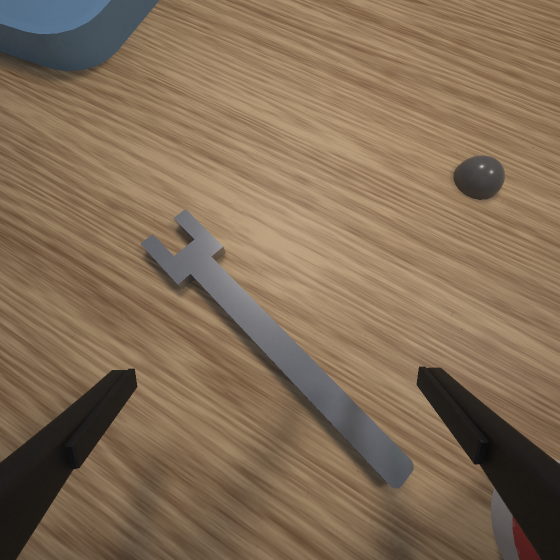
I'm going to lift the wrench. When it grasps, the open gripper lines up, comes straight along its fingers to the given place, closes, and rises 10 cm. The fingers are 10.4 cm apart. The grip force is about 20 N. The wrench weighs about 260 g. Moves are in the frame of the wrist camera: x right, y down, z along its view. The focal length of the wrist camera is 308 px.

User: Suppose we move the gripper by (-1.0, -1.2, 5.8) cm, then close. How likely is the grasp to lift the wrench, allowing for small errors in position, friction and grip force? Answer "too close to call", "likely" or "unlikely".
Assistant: unlikely
